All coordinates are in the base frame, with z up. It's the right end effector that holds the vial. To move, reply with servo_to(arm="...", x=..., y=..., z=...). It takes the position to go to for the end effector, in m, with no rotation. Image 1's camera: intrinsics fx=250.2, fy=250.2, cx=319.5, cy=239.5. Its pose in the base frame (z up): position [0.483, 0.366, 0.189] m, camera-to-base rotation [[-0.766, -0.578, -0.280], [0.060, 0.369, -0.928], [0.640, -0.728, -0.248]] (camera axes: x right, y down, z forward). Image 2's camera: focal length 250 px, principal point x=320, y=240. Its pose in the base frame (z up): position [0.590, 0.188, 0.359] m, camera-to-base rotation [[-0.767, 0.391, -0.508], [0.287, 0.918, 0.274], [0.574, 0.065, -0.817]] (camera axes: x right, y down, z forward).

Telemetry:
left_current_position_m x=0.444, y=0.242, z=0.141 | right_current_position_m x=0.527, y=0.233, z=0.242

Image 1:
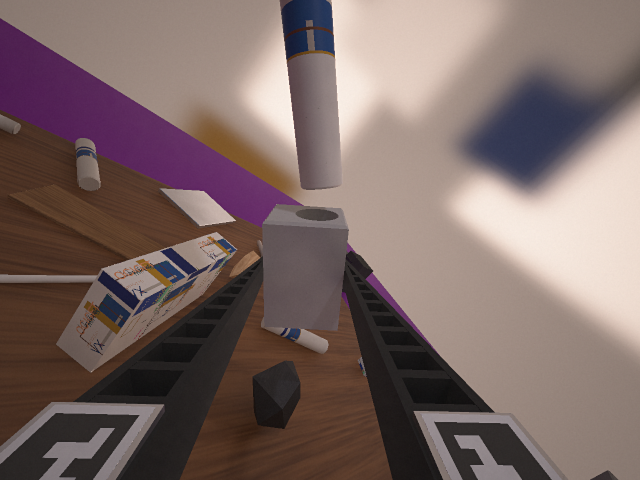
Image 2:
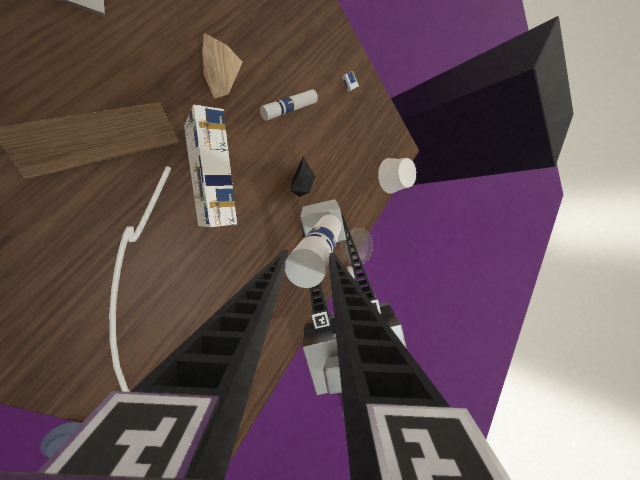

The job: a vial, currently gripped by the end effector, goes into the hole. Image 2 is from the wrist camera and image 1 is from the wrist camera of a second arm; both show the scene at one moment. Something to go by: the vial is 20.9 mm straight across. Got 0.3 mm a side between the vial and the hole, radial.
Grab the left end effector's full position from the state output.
x=0.444, y=0.242, z=0.141

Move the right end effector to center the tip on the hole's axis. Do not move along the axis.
servo_to(arm="right", x=0.528, y=0.237, z=0.241)
